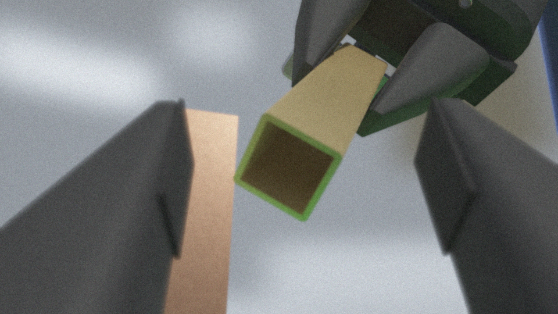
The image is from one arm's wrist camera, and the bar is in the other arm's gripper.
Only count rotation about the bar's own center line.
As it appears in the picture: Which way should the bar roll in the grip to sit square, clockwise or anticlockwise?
Clockwise

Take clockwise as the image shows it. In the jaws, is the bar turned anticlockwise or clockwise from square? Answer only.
Anticlockwise

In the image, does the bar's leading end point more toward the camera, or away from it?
Toward
